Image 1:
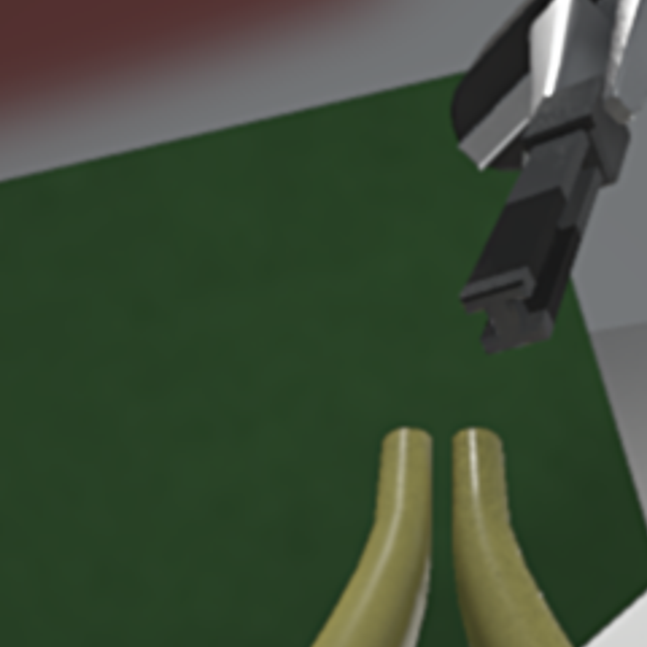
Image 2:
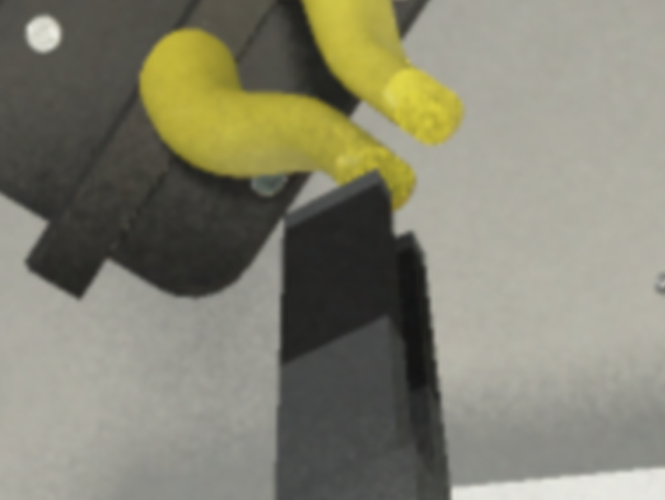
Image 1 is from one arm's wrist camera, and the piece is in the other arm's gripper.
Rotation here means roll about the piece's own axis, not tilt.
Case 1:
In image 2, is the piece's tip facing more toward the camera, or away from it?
Away
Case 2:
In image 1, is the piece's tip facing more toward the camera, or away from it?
Toward
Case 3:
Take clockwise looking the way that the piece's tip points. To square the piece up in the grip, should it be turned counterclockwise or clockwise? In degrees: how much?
Clockwise, 23 deg
